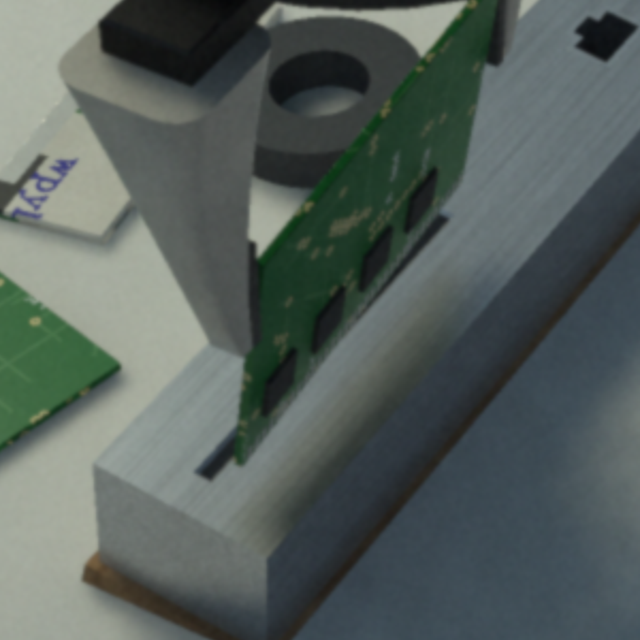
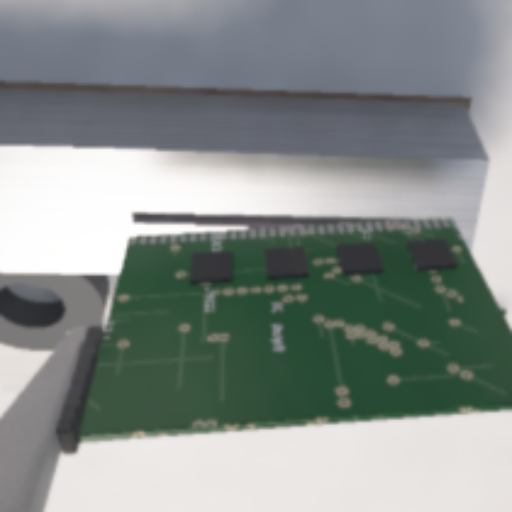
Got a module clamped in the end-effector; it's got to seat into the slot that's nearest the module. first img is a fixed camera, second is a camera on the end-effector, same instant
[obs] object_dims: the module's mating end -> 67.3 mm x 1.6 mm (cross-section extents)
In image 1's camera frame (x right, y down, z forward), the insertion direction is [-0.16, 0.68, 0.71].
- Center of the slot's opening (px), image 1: (330, 337)
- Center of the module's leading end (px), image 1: (352, 317)
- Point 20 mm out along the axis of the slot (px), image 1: (332, 257)
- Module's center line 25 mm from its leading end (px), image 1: (366, 227)
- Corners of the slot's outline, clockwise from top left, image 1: (437, 213), (448, 218), (213, 475), (201, 468)
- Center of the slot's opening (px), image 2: (290, 221)
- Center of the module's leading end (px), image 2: (293, 229)
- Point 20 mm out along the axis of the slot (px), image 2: (291, 281)
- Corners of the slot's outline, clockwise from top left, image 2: (137, 213), (440, 221), (439, 229), (137, 222)
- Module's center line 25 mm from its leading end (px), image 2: (303, 299)
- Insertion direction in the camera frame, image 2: [-0.04, -0.49, 0.87]
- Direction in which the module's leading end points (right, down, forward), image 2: [-0.09, -0.39, 0.91]
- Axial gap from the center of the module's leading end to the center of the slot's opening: 8.5 mm
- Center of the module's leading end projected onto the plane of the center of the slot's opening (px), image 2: (292, 205)
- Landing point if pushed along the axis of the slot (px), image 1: (351, 350)
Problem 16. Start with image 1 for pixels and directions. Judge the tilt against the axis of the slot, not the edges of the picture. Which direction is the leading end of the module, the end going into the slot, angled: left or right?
left
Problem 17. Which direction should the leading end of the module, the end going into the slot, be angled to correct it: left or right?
right
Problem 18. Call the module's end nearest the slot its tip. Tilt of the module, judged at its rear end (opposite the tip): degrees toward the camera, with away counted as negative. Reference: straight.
6°
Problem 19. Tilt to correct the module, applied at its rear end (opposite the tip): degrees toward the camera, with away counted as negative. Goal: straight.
-6°
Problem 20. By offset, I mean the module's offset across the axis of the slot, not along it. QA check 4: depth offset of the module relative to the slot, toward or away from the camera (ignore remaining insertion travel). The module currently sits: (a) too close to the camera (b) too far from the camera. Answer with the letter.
a
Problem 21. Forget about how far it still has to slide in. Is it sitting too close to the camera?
Yes
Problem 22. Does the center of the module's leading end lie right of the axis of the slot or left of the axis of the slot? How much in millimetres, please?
3.4 mm right
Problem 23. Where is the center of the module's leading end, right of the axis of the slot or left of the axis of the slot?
Right
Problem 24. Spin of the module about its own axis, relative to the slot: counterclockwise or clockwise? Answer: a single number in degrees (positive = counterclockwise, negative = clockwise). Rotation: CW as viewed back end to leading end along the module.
3
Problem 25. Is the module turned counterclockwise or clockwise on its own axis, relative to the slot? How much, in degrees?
3° counterclockwise
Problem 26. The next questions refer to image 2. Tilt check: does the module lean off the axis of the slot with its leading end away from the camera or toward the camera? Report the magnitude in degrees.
6° away
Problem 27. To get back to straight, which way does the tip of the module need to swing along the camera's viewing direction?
Toward the camera
